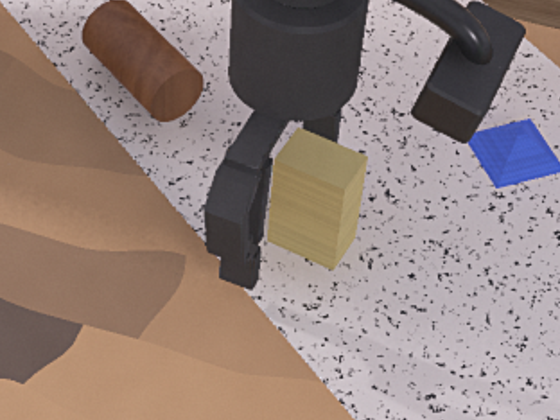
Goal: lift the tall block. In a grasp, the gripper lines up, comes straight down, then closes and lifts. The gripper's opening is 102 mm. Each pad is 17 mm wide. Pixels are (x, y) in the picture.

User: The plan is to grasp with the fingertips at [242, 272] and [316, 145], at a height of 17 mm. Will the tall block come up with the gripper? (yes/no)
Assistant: yes
